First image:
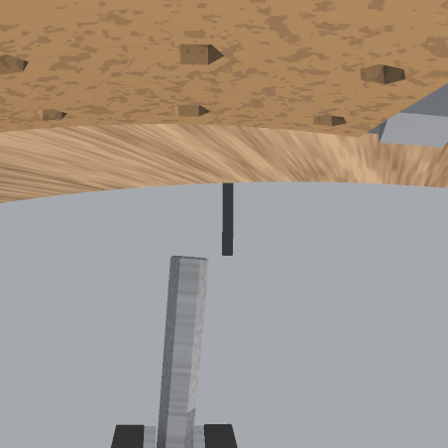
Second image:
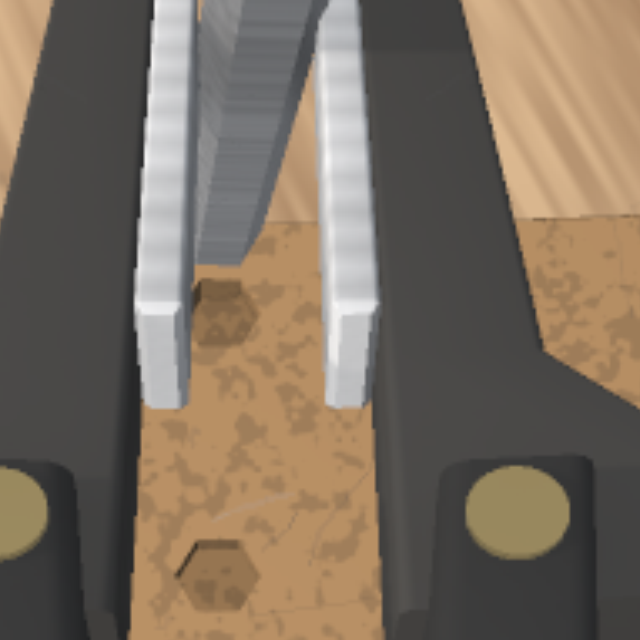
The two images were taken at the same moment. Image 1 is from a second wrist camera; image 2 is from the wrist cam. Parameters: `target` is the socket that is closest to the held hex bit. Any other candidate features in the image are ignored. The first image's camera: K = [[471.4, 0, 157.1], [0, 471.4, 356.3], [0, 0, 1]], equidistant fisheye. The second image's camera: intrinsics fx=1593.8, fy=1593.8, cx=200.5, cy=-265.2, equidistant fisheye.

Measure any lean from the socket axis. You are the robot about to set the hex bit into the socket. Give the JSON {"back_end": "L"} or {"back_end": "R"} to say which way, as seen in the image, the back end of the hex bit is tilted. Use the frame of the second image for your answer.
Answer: {"back_end": "R"}
